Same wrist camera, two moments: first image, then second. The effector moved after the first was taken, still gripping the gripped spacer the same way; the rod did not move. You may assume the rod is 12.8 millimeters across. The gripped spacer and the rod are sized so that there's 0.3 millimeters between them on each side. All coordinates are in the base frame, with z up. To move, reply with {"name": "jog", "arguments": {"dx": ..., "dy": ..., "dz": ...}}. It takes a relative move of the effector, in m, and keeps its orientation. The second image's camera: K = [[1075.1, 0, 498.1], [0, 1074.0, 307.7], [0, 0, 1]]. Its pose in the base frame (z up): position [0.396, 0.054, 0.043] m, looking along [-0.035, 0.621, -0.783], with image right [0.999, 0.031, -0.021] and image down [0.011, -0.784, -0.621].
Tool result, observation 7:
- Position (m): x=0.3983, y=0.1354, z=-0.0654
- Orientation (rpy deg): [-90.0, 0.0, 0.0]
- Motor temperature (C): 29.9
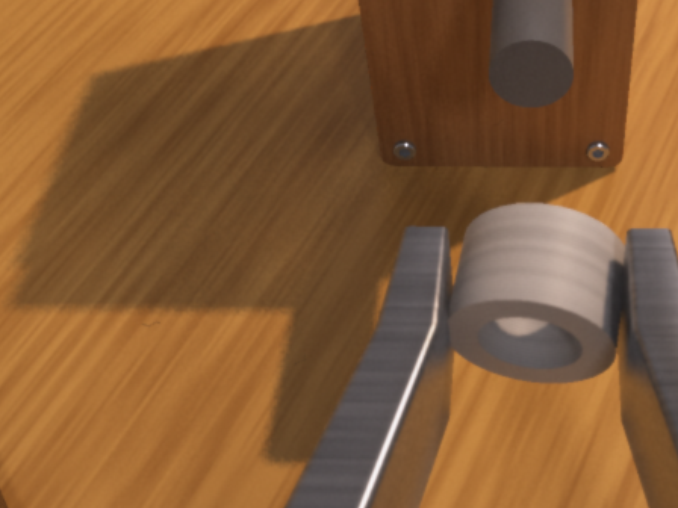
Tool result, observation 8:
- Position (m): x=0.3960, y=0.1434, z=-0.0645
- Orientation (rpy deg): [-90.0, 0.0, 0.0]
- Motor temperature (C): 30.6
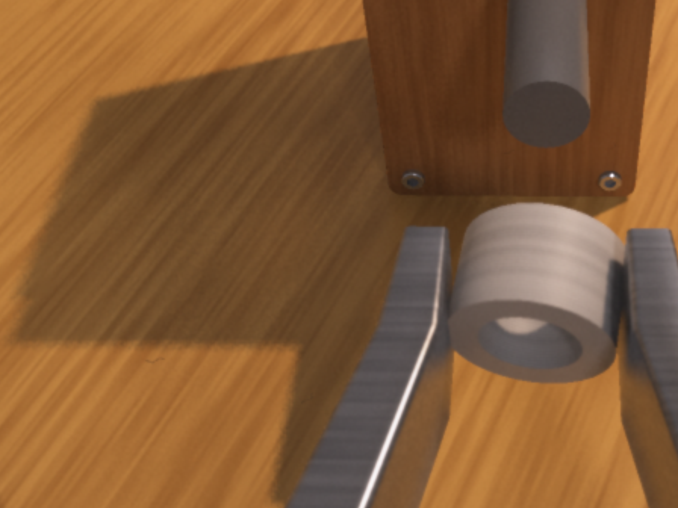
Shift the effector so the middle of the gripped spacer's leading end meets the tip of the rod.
{"name": "jog", "arguments": {"dx": 0.0000, "dy": 0.0251, "dz": 0.0013}}

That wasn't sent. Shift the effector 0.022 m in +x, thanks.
{"name": "jog", "arguments": {"dx": 0.0220, "dy": 0.0000, "dz": 0.0000}}
